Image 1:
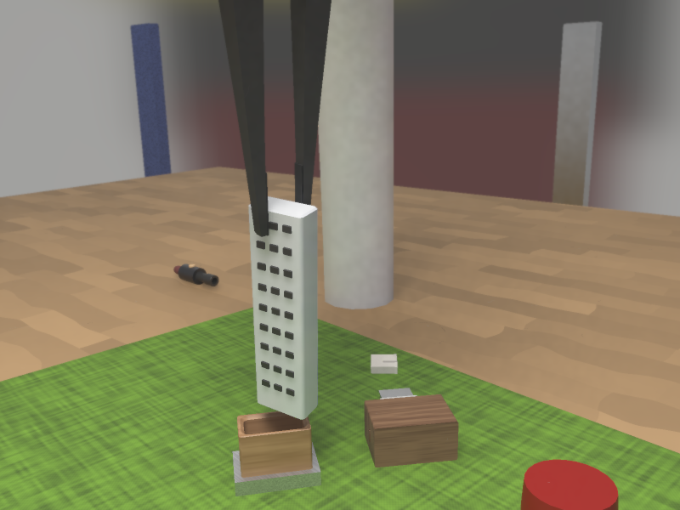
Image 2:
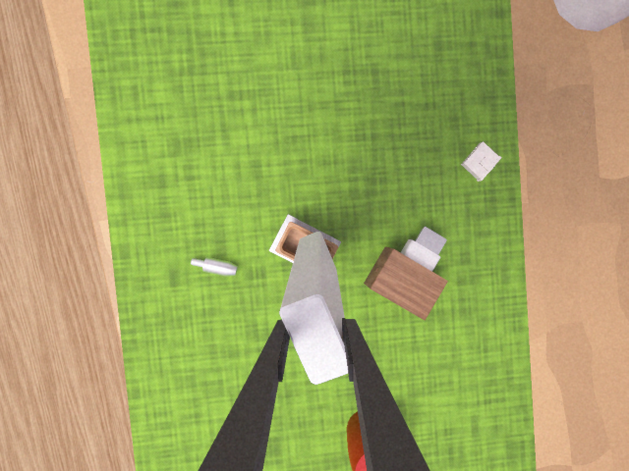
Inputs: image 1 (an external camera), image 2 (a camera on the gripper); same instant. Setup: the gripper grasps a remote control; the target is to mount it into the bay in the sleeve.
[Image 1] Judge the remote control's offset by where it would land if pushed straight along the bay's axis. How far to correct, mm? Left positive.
8.4 mm
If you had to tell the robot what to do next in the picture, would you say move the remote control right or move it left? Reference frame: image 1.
I'd say move it left.
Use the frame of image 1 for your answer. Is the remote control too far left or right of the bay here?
right
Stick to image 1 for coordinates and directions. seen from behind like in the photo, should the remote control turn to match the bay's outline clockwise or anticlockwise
anticlockwise
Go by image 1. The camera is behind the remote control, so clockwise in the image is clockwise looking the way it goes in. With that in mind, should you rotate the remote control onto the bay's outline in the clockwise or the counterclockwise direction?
Rotate it in the counterclockwise direction.
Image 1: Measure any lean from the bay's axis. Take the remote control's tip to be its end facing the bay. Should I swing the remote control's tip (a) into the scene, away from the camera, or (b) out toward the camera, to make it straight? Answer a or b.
b
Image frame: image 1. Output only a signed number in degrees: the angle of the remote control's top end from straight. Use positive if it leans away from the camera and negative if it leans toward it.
-9.8
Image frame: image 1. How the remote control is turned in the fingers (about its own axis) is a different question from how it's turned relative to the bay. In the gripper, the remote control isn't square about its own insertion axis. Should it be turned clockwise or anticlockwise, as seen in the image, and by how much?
clockwise, 21.4°
